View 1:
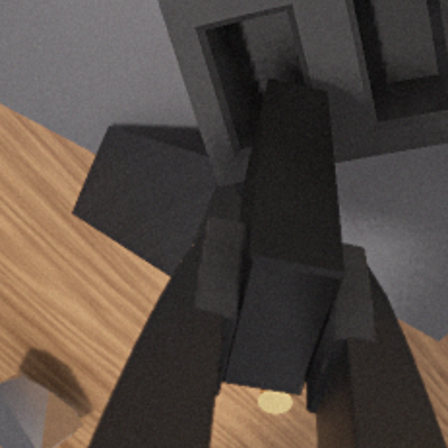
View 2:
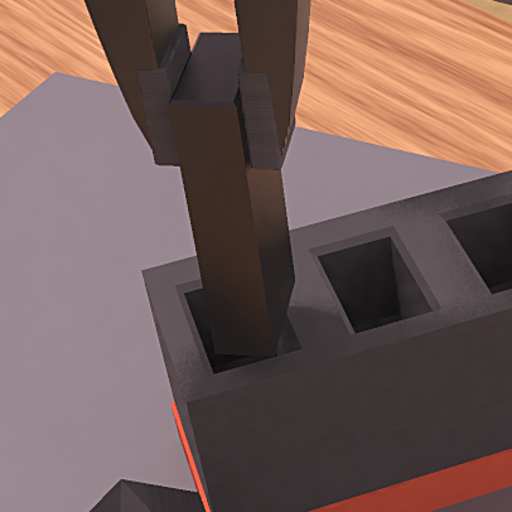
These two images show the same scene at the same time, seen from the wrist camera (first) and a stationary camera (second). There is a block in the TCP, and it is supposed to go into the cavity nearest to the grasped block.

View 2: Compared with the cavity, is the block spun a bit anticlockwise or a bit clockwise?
clockwise
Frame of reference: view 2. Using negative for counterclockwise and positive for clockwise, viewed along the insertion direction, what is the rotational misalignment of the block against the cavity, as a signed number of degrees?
+27°
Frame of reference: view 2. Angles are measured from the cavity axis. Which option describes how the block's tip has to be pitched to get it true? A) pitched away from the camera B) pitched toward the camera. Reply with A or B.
B
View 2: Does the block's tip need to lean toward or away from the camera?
It needs to lean toward the camera.
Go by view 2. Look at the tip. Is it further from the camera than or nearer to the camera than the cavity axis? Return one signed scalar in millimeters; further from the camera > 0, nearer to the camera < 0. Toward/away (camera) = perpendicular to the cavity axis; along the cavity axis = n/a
-12.2
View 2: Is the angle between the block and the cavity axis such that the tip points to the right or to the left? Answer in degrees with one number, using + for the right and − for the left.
-1
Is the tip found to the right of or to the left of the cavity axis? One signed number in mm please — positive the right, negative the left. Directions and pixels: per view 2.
5.5
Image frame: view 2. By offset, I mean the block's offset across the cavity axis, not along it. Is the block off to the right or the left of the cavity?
It's off to the right.
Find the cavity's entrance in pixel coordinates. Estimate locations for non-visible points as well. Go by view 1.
(262, 84)
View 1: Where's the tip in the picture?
(284, 133)
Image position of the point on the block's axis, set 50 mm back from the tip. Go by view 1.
(280, 234)
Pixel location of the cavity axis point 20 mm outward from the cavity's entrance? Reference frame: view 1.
(256, 110)
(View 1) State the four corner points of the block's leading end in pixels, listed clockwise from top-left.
(270, 80), (323, 92), (297, 183), (249, 173)
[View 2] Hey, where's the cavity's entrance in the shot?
(236, 316)
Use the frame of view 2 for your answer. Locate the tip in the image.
(256, 318)
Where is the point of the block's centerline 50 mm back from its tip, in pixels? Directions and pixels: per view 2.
(233, 173)
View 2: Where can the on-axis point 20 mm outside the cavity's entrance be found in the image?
(225, 262)
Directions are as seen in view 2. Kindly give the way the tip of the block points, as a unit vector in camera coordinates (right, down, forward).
[0.06, 0.73, 0.68]
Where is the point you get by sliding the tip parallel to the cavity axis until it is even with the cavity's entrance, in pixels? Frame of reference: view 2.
(260, 340)
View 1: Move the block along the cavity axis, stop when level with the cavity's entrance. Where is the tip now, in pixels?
(286, 122)
